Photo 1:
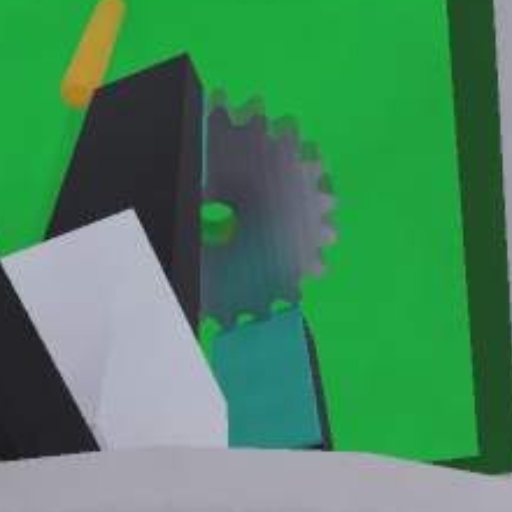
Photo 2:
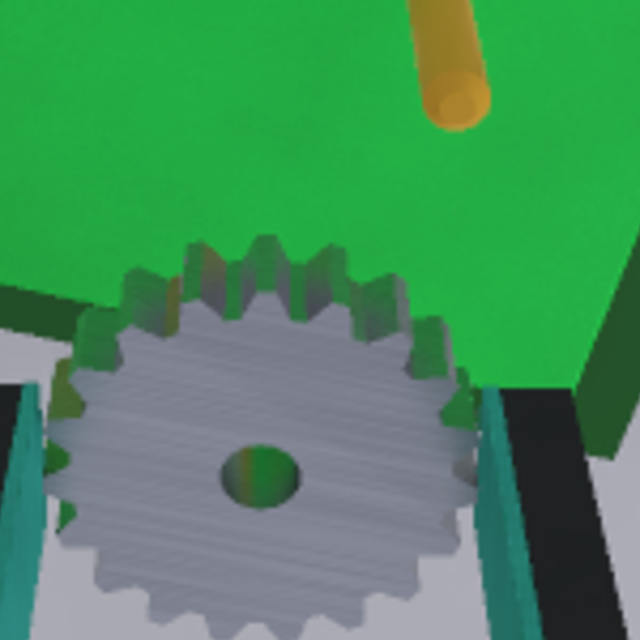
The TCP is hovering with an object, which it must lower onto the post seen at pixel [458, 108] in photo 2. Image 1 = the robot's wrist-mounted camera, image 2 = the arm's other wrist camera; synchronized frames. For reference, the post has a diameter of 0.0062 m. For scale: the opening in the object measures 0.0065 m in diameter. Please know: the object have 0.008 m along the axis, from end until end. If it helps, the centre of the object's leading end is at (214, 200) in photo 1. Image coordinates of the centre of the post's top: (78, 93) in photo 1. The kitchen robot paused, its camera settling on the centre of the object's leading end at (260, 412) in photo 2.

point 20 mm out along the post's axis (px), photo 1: (62, 135)
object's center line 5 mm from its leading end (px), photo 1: (214, 214)
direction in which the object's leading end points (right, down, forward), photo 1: [0.00, -0.33, 0.94]
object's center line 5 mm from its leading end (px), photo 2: (260, 452)
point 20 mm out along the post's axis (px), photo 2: (480, 230)
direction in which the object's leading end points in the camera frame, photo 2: [0.01, -0.42, 0.91]
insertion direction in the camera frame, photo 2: [0.01, -0.42, 0.91]
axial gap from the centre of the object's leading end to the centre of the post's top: 22 mm
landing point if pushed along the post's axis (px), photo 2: (261, 265)
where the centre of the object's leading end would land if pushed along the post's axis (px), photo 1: (213, 148)

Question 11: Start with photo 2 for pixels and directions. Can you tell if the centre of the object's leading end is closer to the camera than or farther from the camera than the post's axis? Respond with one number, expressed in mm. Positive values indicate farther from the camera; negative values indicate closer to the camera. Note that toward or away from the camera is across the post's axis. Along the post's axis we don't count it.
15

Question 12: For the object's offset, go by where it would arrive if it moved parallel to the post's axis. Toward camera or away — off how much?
15 mm away from the camera.

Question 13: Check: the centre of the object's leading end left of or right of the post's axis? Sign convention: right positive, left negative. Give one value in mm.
-19

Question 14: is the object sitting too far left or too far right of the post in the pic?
too far left

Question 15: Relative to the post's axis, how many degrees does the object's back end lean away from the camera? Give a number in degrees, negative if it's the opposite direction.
0

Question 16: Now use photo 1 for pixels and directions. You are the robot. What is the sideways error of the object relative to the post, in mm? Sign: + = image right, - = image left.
+24 mm

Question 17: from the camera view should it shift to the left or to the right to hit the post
to the left
